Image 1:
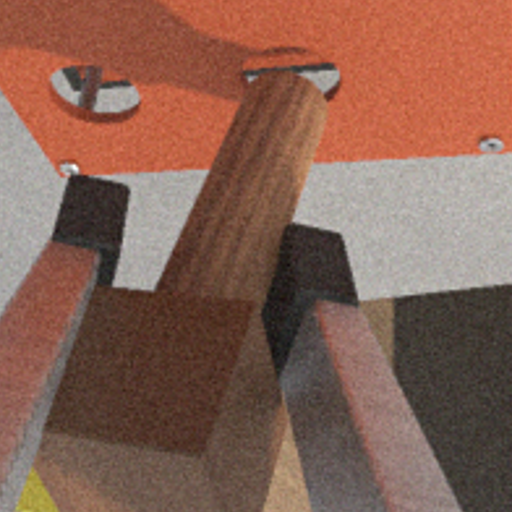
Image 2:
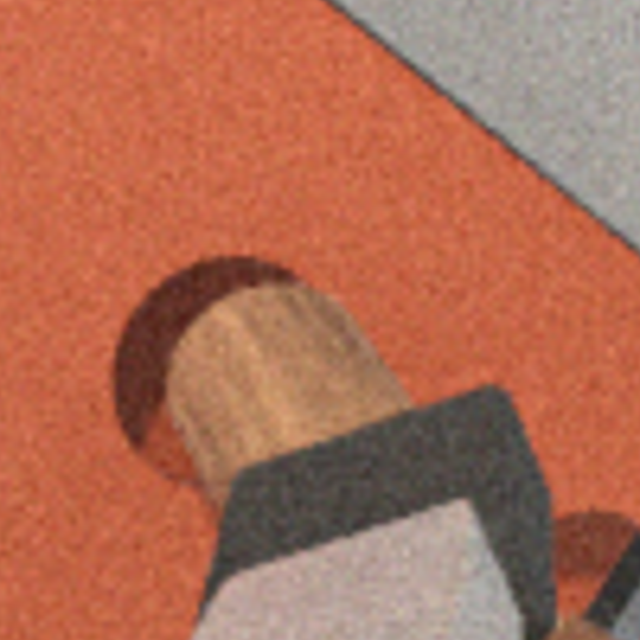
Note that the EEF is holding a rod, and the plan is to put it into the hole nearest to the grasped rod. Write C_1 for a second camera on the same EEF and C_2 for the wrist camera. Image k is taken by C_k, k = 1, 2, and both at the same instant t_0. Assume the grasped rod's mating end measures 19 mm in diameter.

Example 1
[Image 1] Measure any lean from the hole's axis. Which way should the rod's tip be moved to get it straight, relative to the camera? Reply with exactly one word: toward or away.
toward
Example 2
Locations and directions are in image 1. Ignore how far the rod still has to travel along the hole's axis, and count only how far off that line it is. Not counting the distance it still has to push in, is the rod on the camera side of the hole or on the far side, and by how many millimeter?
On the far side, 2 mm.
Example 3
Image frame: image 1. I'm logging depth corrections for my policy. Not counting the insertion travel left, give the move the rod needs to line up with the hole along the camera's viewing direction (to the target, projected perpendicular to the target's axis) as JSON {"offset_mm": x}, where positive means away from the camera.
{"offset_mm": -2}
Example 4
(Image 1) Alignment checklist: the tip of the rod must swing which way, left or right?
left
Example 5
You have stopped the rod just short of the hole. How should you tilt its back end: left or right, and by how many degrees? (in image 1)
Right, 11°
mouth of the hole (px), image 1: (290, 80)
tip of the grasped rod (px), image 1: (286, 105)
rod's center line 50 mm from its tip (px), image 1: (220, 270)
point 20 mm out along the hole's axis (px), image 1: (283, 152)
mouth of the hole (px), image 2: (229, 374)
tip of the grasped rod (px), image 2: (268, 377)
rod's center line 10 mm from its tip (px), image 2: (301, 431)
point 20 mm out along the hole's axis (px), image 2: (307, 425)
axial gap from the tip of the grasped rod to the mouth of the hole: 6 mm
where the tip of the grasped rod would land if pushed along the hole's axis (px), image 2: (247, 363)
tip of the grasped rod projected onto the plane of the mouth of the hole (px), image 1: (288, 85)
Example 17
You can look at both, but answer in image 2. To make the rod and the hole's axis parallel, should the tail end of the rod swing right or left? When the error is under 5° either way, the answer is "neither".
neither
